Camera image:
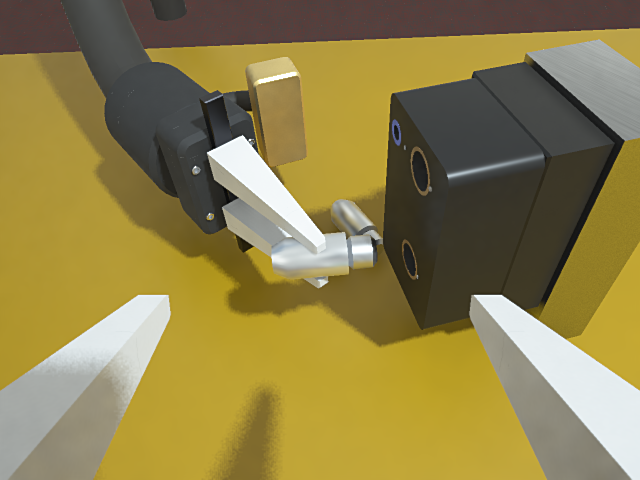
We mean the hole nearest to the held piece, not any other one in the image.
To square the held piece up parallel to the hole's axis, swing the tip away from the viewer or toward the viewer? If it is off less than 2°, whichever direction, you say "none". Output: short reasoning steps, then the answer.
If it were straight, the held piece would be seen about 77° from end-on
It's seen about 83° from end-on
Its tail end leans 83 - 77 = 6° away from the viewer, so its tip points toward the viewer
Final answer: Away
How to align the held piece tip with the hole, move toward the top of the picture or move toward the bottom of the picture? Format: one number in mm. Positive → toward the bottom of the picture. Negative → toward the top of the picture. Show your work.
Tip at (375, 250), hole at (409, 259)
Gap along the axis ≈ 15.2 mm
Pushed straight in, it lands at (406, 243)
Its miss has a component of 16.2 px toward the top of the picture
Scale that way ≈ 2.08 px/mm
Offset = 16.2 / 2.08 = 7.8 mm
Final answer: 7.8
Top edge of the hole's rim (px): (405, 242)
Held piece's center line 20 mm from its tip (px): (333, 254)
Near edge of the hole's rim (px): (414, 258)
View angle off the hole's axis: 74°
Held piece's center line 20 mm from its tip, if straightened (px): (335, 259)
